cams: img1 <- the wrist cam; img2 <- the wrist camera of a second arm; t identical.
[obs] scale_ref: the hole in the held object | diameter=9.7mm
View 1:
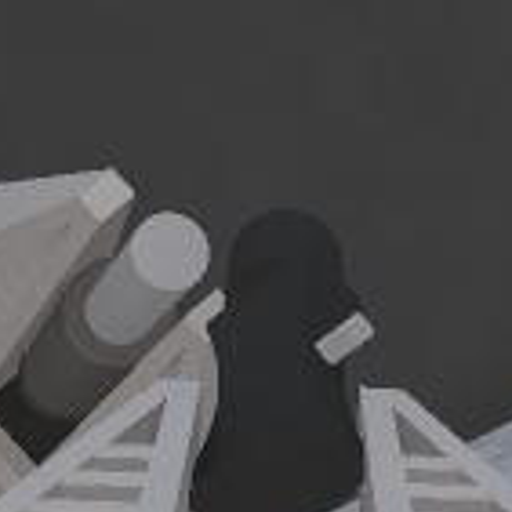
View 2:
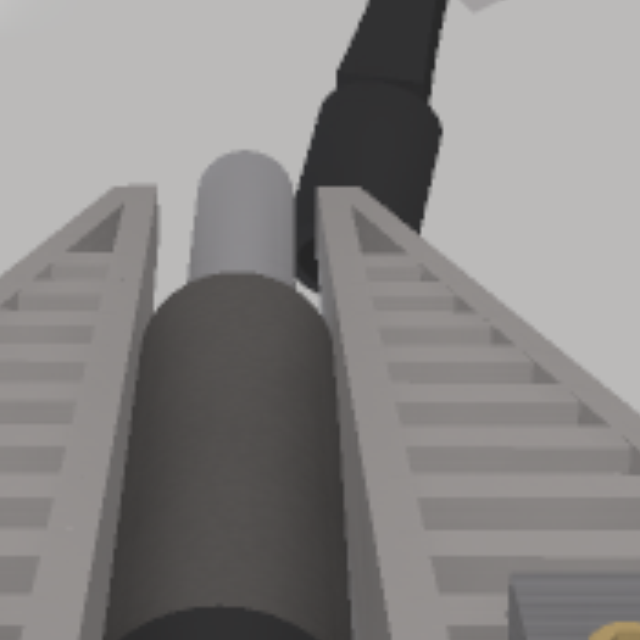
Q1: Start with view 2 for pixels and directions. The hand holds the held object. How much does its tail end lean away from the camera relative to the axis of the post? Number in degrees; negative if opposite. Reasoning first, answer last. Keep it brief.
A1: Leading end at (344, 265)
30 mm back along its center line: (398, 51)
If it were straight, that would be at (336, 164)
The difference has a component of 125.2 px nearer to the camera
At about 8.39 px/mm, that's 125.2 / 8.39 = 14.9 mm
Its tail end leans asin(14.9 / 30) = 30° that way, so its leading end points further from the camera
So: -30
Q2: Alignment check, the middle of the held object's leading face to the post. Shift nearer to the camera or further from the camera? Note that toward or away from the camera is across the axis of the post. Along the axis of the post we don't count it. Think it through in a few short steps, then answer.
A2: View 2: leading end at (344, 265), post at (245, 195)
View 1: leading end at (285, 263), post at (170, 251)
Let g be the gap along the axis, d the offset away from view 2's camera, and s the offset to the right in view 2
s ≈ 9.7 mm
In view 2 it looks -6.5 mm out along the axis: 0.36 g - 0.93 d + 0.07 s = -6.5
In view 1 it looks 7.9 mm out along the axis: 0.3 g + 0.94 d - 0.18 s = 7.9
Solving: g = 3.6 mm, d = 9.1 mm
So: Nearer
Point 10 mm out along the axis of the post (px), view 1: (187, 231)
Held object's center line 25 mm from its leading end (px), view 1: (283, 331)
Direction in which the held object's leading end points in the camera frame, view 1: [-0.01, -0.40, 0.92]
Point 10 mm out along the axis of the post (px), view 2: (247, 161)
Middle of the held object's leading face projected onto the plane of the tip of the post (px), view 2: (345, 279)
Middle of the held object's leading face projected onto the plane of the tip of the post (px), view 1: (278, 269)
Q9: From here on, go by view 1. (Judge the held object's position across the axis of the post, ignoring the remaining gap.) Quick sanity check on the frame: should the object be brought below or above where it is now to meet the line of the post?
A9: Above
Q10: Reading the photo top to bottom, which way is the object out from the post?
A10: Toward the bottom
